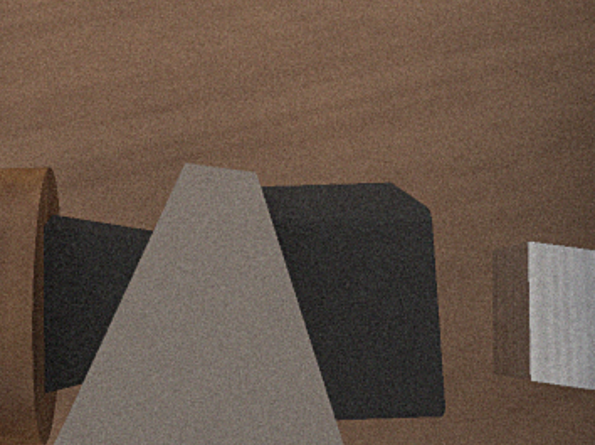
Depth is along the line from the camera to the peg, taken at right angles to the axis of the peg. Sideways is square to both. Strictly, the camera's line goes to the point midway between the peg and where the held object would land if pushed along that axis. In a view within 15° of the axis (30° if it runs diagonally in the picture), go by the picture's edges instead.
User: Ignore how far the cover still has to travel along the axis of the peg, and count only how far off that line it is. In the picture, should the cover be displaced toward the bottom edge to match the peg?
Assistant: Yes

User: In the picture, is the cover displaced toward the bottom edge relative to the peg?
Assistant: No

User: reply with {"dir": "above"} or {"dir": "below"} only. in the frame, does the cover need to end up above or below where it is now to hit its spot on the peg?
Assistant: {"dir": "below"}

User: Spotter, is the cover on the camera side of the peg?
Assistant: No

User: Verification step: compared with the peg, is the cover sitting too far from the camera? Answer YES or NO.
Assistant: YES

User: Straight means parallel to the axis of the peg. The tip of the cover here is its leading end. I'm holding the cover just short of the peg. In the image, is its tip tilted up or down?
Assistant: Up

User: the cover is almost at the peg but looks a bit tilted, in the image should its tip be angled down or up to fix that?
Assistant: its tip should be angled down.
